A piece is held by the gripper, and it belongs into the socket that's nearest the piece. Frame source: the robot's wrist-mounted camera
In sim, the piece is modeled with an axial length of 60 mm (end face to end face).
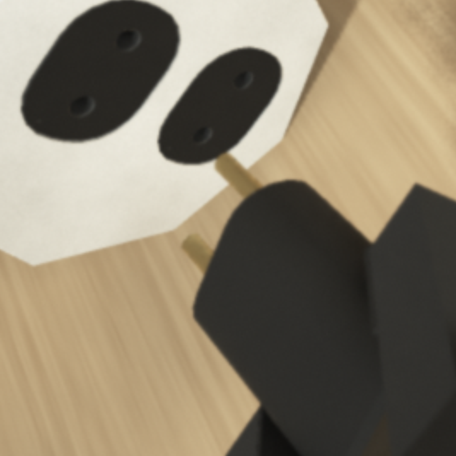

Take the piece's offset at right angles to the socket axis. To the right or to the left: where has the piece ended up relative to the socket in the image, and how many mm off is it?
To the right, 1 mm
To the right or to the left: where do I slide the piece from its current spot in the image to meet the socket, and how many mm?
To the left, 1 mm
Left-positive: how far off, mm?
-1 mm
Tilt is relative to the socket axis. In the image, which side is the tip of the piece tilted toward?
Left
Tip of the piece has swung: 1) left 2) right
1
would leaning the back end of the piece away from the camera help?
yes
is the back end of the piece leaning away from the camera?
no
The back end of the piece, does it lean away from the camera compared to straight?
No
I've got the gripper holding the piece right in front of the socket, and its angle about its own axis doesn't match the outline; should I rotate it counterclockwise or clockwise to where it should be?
Rotate it 13° clockwise.
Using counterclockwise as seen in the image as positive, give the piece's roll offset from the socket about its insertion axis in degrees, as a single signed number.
13
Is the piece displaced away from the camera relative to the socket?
Yes
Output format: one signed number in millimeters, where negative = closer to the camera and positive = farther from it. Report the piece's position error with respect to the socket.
2
